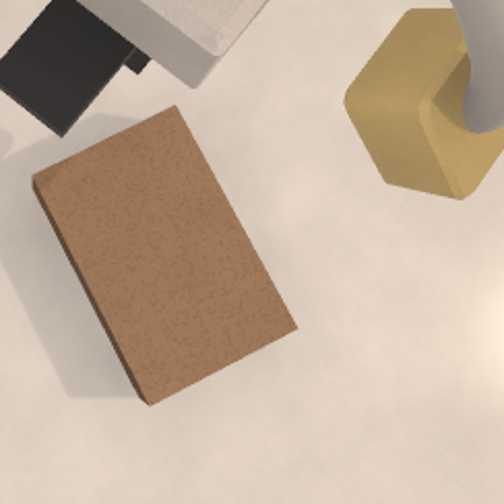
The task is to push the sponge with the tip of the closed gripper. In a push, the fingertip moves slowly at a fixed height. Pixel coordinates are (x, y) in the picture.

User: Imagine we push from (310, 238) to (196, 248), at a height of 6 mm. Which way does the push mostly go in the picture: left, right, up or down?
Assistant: left

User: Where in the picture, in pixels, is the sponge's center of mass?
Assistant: (157, 253)

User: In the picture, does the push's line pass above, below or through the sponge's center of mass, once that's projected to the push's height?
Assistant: Through it

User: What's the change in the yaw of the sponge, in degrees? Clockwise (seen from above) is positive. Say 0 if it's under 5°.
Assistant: 0
